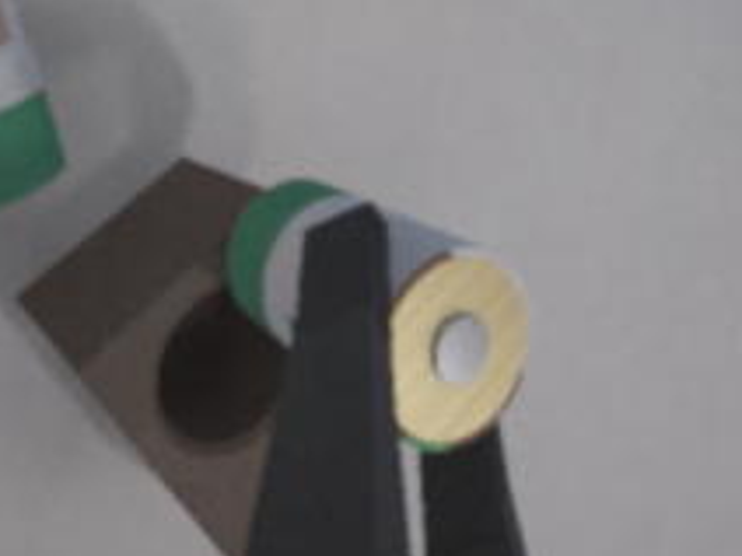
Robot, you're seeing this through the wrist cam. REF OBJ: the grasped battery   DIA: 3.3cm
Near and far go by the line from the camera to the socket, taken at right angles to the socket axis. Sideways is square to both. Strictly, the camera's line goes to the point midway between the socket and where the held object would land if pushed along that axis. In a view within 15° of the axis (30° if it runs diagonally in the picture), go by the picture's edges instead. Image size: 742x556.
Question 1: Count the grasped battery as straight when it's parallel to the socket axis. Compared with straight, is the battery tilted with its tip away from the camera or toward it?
It's tilted with its tip away from the camera.
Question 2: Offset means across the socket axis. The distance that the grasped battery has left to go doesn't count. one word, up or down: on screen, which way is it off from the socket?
up
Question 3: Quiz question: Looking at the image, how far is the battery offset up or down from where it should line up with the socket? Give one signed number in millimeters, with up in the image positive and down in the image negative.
+27.0 mm
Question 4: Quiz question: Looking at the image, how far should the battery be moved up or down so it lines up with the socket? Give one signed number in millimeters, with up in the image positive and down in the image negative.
-27.0 mm
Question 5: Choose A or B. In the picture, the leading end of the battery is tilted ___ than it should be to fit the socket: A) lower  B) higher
B
